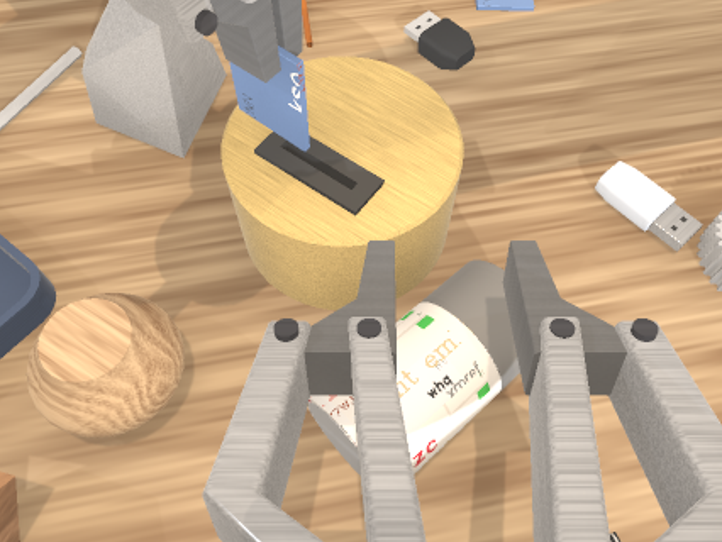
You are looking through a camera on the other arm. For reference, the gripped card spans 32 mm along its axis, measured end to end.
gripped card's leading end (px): (274, 128)
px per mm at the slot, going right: 3.7
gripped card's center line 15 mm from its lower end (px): (268, 90)
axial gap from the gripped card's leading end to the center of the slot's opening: 2 mm
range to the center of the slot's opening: 18.1 cm
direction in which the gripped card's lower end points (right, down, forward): [-0.05, 0.46, 0.89]
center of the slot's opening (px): (318, 164)
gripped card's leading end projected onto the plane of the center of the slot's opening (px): (275, 133)

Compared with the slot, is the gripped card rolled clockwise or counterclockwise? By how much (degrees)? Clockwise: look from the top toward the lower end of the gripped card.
clockwise, 1.2 deg
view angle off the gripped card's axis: 40.3 deg
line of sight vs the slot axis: 38.3 deg
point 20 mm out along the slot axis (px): (313, 113)

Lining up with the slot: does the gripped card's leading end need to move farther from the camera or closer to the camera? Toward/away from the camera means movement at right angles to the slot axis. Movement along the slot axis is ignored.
closer

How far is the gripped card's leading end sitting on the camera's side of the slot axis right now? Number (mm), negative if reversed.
-13

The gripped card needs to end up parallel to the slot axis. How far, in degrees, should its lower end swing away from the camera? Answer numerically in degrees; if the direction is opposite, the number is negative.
-1.4

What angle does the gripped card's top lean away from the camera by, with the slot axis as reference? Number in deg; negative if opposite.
-1.4
